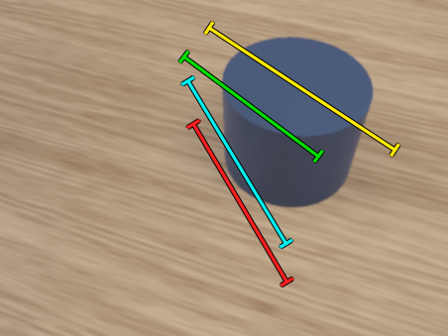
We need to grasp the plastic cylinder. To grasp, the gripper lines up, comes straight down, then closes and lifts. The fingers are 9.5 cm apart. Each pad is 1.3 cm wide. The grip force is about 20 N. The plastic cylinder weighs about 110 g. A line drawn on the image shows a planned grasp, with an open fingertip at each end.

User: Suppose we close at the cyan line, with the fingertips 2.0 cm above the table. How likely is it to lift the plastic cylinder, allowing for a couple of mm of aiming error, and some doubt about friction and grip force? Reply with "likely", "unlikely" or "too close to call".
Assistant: unlikely
